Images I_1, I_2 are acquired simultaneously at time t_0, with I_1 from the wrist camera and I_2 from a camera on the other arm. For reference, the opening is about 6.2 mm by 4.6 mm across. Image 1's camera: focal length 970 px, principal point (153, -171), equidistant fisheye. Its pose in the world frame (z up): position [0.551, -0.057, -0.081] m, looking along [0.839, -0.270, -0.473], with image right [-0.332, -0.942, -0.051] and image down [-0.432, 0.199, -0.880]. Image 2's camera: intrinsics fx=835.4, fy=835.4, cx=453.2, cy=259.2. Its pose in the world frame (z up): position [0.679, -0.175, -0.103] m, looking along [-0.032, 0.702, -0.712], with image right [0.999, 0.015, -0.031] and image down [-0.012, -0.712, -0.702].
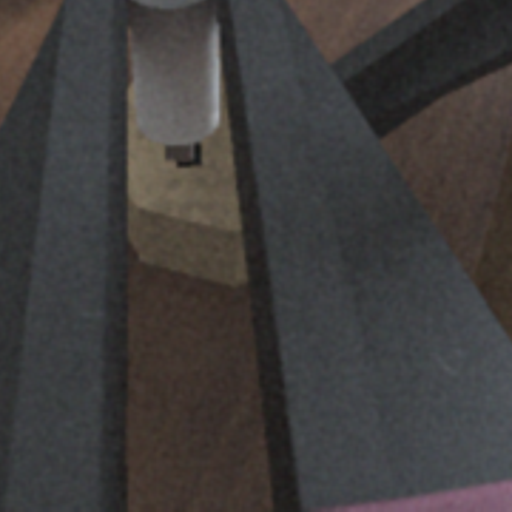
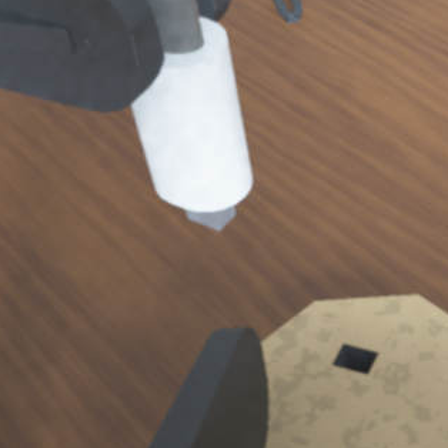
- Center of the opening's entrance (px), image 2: (355, 358)
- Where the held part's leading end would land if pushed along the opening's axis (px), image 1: (185, 246)
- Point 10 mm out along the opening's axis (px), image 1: (186, 113)
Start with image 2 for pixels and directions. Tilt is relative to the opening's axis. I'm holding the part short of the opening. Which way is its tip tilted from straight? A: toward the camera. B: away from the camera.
B
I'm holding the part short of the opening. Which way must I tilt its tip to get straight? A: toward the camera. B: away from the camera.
A
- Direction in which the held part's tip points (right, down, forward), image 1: [0.06, 0.91, 0.41]
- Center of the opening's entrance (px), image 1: (188, 153)
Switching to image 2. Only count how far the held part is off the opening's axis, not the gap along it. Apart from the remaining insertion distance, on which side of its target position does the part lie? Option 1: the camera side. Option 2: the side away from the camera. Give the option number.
2
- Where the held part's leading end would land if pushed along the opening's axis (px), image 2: (246, 322)
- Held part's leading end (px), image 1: (180, 148)
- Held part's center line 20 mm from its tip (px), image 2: (185, 102)
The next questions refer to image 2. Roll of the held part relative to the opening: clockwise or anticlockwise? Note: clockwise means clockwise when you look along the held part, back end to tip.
Clockwise
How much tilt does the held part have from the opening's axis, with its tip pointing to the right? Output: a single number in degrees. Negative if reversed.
-3
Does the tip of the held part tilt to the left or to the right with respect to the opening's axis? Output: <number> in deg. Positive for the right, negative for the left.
-3
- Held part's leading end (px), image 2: (212, 217)
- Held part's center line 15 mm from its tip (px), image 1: (175, 66)
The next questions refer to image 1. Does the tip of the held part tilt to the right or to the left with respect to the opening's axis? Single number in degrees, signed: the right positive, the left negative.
0
